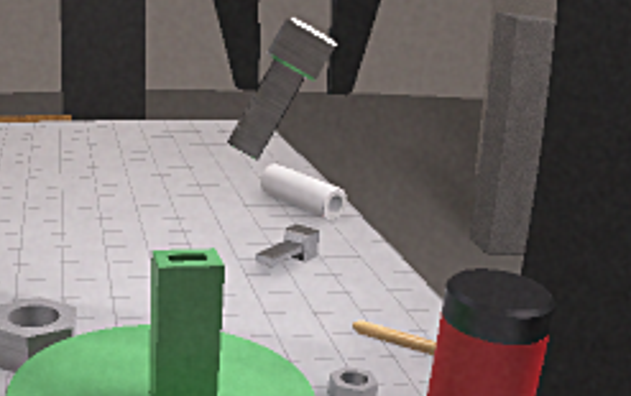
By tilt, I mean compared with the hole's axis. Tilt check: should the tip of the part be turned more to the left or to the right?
right
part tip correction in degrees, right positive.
27
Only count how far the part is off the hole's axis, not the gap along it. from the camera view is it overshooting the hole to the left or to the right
to the right
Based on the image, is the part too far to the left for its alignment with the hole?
No
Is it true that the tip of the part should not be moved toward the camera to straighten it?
Yes
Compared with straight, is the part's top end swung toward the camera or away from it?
The top end is swung away from the camera.
